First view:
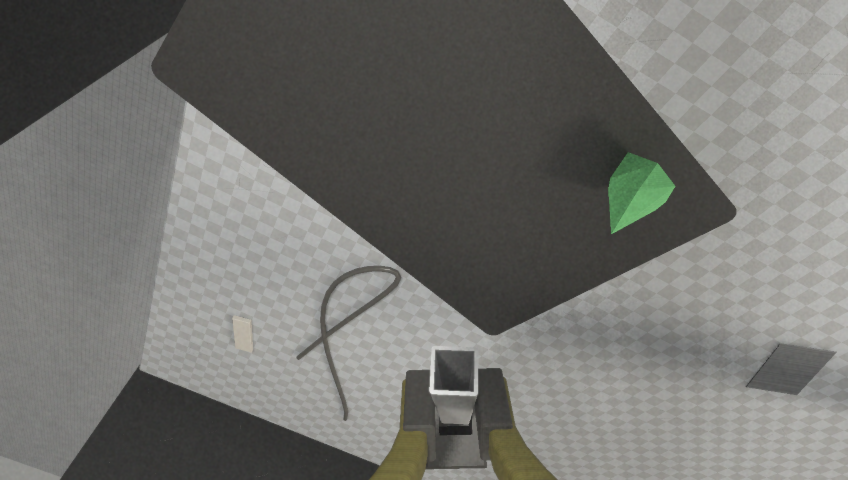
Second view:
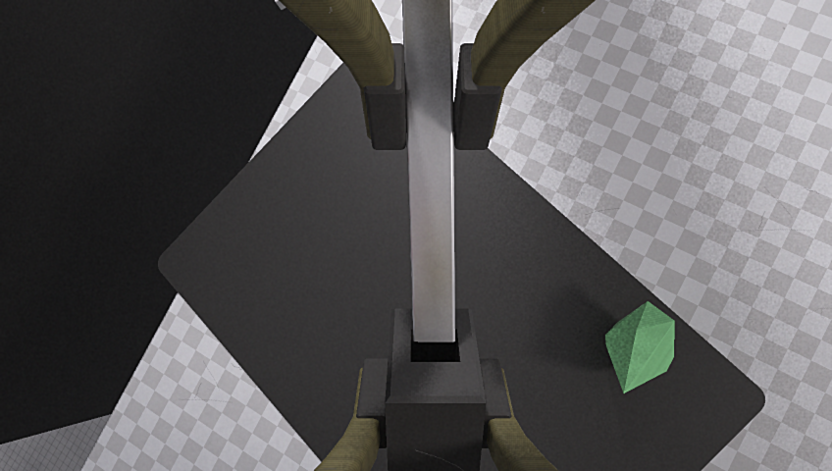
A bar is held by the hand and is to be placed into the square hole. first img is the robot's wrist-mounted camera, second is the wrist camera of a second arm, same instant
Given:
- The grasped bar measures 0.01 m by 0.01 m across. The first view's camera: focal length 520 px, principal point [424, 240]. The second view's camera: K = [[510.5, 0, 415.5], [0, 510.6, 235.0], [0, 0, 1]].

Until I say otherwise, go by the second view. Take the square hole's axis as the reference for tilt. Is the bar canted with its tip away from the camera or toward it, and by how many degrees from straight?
Tip toward the camera, 12°
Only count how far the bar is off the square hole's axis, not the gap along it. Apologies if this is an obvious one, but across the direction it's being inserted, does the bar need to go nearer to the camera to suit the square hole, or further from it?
nearer
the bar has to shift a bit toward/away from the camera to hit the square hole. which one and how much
toward, 3.2 mm
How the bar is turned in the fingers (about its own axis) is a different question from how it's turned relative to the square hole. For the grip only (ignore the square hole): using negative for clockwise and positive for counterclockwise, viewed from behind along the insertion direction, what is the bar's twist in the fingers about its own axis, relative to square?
-4°
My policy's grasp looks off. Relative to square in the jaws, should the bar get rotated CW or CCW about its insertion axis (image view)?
CCW
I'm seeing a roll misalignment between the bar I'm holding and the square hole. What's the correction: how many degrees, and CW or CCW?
4° CCW
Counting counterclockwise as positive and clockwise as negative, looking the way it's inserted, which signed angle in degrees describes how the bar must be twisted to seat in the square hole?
4°
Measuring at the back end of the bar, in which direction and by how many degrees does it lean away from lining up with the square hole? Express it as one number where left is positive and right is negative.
+2°
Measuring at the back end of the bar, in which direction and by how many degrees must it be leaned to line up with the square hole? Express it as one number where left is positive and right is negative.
-2°
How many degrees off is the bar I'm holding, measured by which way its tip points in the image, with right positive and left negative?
2°
